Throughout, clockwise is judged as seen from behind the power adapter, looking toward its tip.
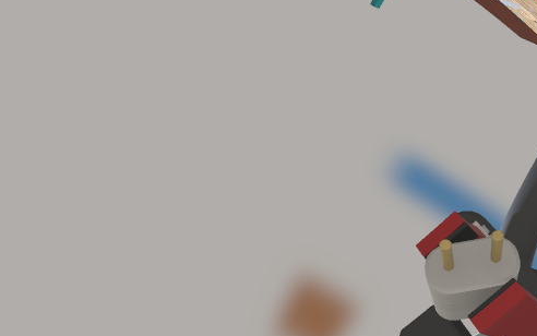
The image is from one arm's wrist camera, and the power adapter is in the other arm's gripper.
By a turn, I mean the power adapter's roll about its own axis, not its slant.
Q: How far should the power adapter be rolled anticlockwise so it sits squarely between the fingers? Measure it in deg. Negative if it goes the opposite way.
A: -26
